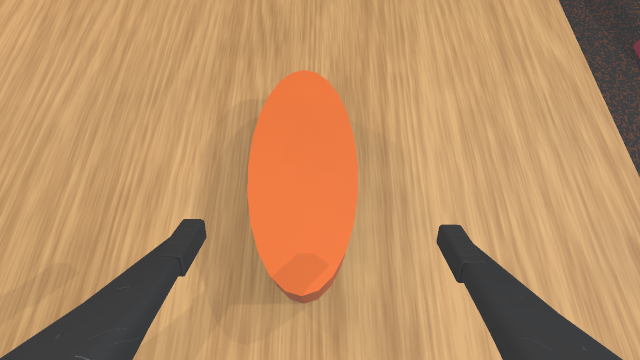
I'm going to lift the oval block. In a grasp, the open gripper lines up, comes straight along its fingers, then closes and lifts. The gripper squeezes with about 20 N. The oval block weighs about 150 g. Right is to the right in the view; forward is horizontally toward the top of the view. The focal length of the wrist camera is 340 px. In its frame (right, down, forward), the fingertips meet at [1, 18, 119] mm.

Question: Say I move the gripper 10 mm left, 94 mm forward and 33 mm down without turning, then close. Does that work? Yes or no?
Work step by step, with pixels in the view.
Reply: Open fingertips: [229, 84] and [374, 87]
Their height above the table: 36 mm
Way in: clear.
Between the pads: nothing. They close 5 mm to the side of it.
Answer: No

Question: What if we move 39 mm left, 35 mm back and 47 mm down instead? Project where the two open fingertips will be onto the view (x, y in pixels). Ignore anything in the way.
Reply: [135, 340] and [323, 345]

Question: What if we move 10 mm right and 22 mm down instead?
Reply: [247, 245] and [445, 249]

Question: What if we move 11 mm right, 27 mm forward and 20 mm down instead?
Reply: [253, 184] and [438, 188]

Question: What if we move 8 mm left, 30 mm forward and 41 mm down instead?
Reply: [222, 195] and [385, 198]
